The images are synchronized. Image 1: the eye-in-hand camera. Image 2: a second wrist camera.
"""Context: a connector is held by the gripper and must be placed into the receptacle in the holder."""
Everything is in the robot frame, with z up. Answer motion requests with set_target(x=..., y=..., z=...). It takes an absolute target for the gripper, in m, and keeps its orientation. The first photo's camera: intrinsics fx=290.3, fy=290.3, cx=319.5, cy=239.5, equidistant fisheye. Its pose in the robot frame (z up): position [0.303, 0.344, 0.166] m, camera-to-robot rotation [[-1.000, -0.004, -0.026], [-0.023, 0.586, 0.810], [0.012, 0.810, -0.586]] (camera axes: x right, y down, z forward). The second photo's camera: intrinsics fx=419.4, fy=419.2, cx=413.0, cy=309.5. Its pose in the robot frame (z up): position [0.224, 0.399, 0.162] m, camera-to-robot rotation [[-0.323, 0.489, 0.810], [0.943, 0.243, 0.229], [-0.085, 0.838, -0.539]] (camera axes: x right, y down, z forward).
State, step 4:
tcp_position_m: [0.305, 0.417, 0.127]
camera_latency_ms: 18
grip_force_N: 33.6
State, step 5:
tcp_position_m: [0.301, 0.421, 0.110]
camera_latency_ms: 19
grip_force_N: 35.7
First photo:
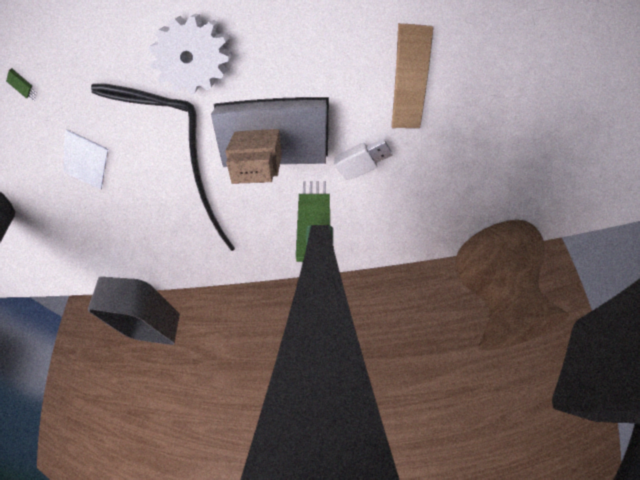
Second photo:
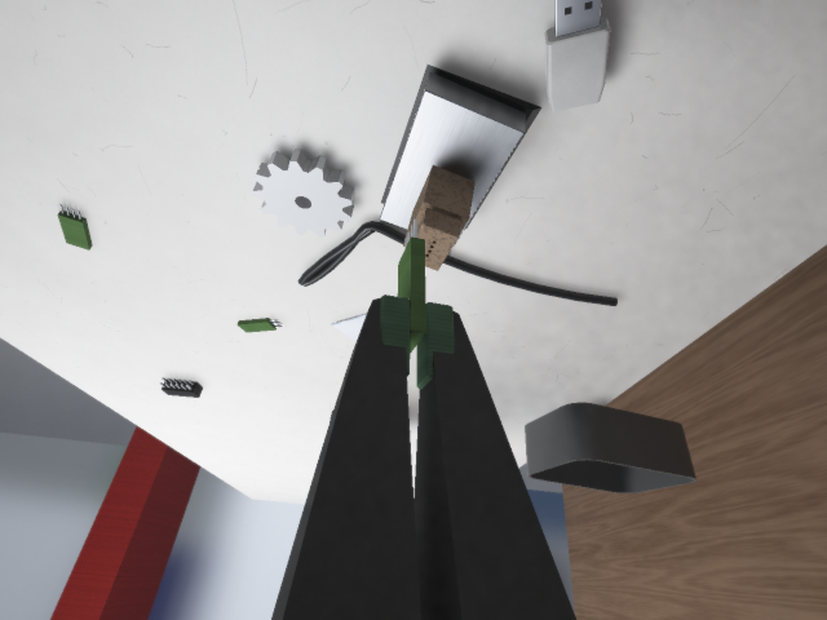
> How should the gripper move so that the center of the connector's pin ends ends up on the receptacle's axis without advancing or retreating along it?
set_target(x=0.332, y=0.434, z=0.111)
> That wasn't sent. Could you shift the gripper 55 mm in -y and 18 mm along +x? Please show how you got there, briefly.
Now at [0.301, 0.421, 0.110]
Move by [0.018, -0.055, 0.000]
x: 0.301 + 0.018 = 0.319
y: 0.421 - 0.055 = 0.366
z: 0.110 + 0.000 = 0.110
Answer: set_target(x=0.319, y=0.366, z=0.110)
